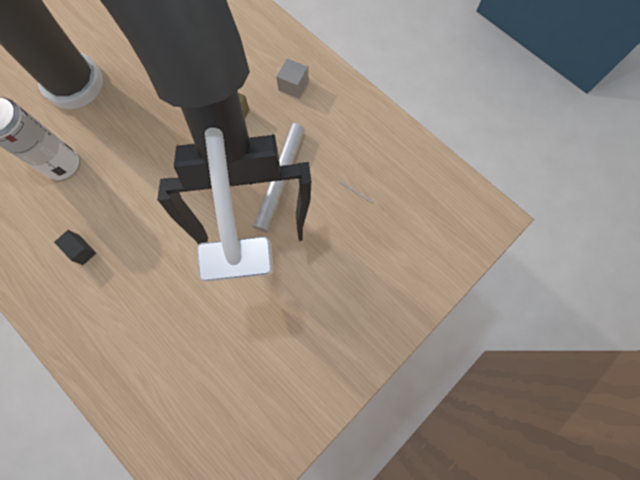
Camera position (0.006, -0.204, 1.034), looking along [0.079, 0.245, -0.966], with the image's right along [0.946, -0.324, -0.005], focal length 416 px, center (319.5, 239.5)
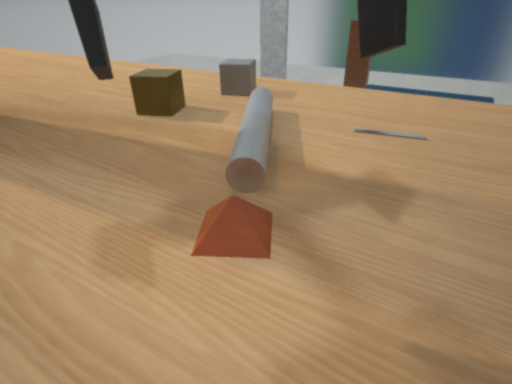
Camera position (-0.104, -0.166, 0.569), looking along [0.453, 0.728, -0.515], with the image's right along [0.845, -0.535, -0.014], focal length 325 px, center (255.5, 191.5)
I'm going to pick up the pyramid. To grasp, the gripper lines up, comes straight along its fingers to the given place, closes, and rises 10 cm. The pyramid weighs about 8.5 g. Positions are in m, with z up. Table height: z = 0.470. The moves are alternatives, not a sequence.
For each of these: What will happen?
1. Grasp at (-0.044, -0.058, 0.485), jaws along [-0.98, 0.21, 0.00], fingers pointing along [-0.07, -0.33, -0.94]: It slips out of the fingers as they lift.
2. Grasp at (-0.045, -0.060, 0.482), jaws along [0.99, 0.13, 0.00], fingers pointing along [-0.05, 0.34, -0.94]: It slips out of the fingers as they lift.
